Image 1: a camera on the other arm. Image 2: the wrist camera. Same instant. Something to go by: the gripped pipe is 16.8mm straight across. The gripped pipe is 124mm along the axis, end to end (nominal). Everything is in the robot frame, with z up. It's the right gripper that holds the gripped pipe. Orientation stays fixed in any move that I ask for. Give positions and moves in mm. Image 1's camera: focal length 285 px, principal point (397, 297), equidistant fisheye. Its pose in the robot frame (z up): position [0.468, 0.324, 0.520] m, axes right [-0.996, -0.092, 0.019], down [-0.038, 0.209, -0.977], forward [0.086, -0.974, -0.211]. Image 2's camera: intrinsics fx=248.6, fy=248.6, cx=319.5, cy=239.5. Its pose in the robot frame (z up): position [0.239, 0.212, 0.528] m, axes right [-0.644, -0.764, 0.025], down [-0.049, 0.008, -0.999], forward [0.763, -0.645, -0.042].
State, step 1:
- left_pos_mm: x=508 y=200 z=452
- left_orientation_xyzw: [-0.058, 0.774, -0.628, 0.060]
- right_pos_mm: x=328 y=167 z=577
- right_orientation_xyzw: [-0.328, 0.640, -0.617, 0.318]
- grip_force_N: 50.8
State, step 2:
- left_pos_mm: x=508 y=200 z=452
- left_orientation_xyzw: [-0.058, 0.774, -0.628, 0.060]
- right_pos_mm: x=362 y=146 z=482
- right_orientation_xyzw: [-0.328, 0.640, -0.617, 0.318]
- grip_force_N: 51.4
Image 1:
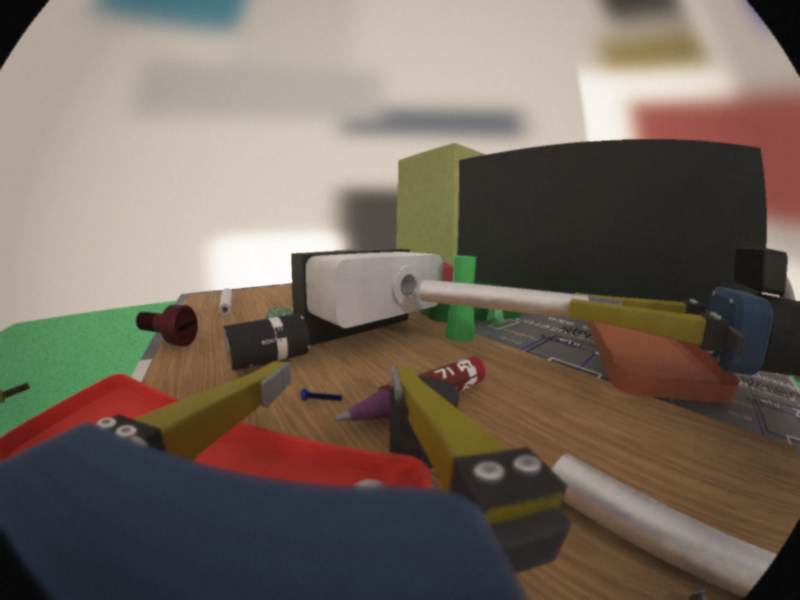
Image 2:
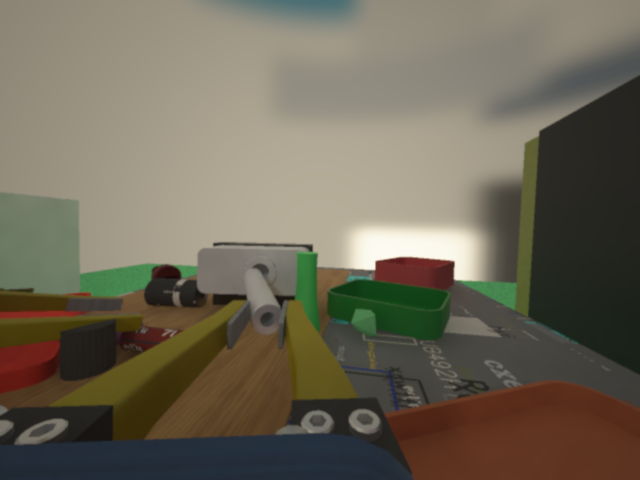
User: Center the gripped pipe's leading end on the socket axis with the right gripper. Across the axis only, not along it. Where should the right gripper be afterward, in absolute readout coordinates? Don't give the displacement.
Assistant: x=360 y=144 z=483
